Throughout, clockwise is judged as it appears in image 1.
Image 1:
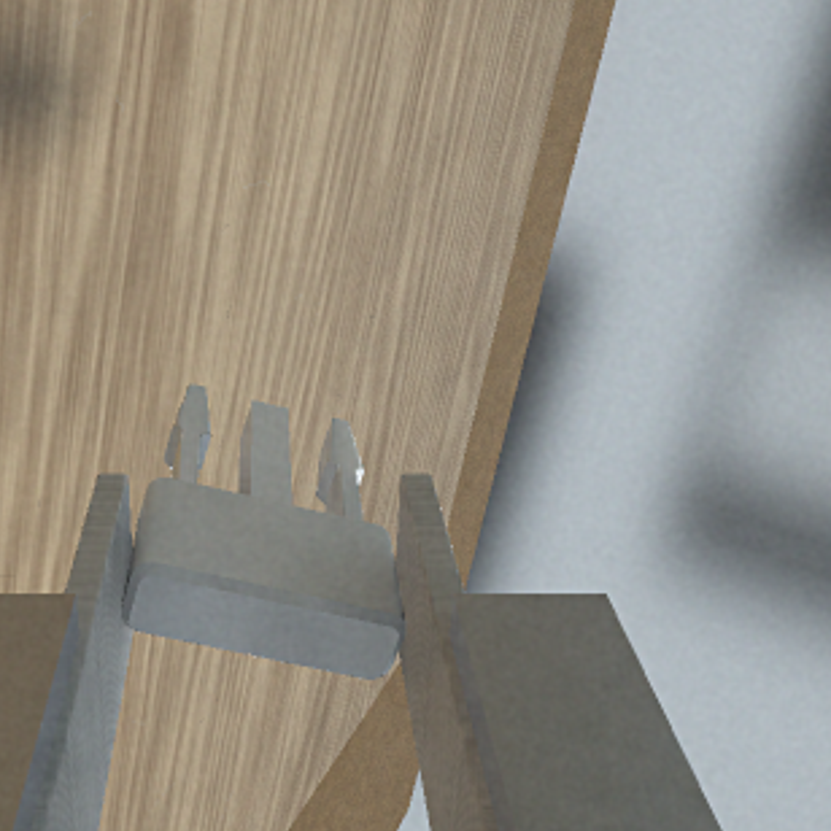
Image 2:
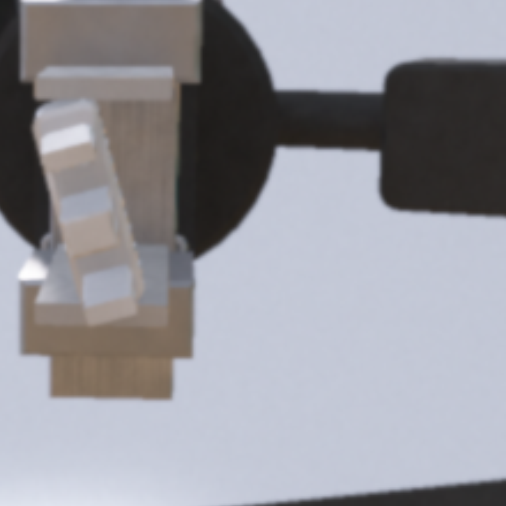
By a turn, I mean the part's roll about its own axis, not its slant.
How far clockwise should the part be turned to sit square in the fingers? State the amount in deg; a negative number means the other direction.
-15.4
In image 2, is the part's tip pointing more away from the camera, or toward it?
toward
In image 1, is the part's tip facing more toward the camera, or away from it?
away
